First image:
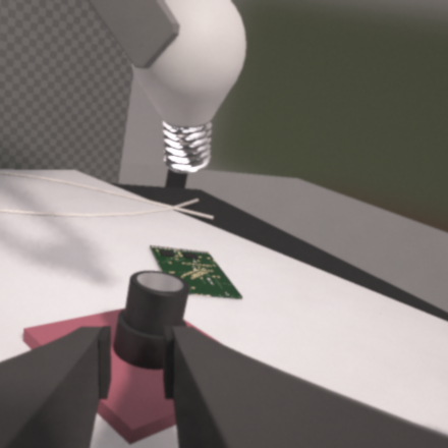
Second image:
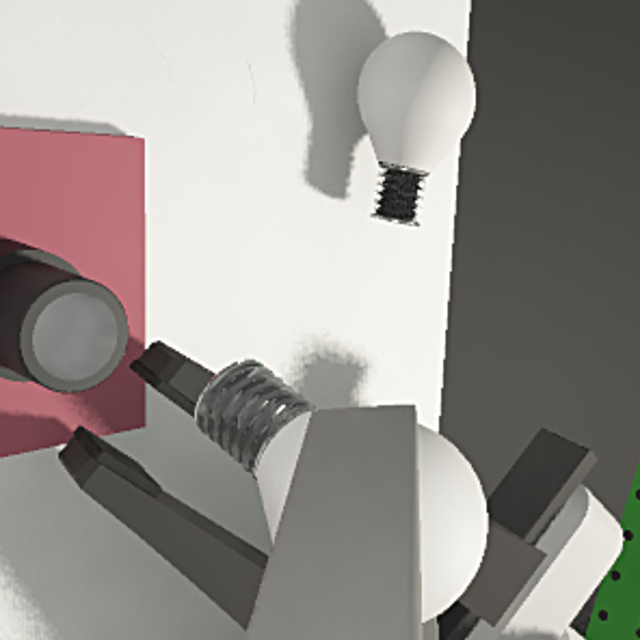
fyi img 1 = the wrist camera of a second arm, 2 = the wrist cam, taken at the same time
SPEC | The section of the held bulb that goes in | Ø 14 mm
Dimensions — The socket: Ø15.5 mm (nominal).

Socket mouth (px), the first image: (160, 281)
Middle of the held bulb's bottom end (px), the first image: (187, 163)
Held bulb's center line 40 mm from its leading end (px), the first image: (187, 12)
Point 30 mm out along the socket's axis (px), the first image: (176, 192)
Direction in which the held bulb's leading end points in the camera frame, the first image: [0.03, 0.75, 0.67]
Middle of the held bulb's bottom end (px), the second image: (229, 394)
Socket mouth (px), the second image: (76, 337)
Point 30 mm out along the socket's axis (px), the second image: (183, 383)
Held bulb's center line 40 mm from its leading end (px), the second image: (424, 561)
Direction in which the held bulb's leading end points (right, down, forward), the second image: [-0.75, -0.59, 0.31]
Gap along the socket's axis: 39.3 mm
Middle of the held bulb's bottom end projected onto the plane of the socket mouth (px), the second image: (84, 332)
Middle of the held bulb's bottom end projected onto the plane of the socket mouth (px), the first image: (164, 283)
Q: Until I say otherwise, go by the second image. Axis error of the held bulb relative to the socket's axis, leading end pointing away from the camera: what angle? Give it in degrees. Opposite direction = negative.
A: -15
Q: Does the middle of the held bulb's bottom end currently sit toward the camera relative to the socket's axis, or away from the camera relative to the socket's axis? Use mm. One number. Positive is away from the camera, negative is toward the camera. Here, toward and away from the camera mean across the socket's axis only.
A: 0.9
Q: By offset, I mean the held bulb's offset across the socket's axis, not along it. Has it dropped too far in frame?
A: No
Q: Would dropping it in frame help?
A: Yes
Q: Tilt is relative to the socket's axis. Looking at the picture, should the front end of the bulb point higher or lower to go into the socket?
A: lower
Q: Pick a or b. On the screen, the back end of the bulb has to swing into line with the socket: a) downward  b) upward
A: b
